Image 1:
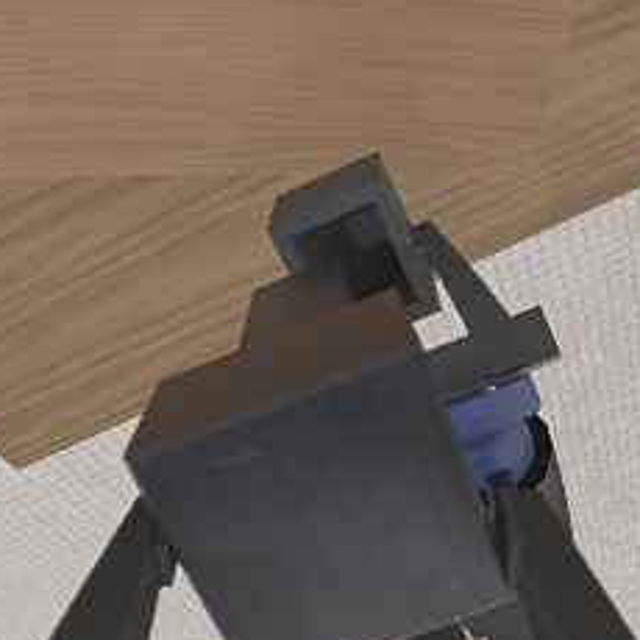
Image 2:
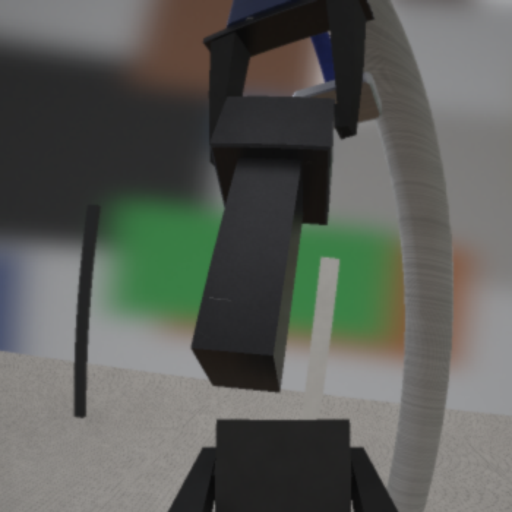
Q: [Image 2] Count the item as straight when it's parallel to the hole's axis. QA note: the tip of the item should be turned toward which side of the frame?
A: Right

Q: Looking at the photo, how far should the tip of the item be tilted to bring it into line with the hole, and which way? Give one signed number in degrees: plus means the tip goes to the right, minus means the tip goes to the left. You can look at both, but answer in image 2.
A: 7°

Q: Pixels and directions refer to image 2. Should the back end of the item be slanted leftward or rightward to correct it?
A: It should be slanted leftward.

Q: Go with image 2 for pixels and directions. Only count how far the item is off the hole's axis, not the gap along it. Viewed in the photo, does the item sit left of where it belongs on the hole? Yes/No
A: Yes

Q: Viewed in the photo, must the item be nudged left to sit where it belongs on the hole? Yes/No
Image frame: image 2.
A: No

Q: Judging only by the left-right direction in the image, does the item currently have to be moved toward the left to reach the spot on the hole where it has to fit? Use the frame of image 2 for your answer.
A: No

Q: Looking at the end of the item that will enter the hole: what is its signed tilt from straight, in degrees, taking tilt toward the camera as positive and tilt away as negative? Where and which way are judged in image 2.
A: 7°

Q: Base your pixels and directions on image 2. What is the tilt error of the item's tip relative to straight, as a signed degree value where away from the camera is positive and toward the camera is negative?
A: -7°

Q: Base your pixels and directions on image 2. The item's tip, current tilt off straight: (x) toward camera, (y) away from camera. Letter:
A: x

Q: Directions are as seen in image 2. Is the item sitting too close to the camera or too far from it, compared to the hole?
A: Too close

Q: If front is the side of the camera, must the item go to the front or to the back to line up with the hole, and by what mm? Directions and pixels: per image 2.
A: To the back, 3 mm.
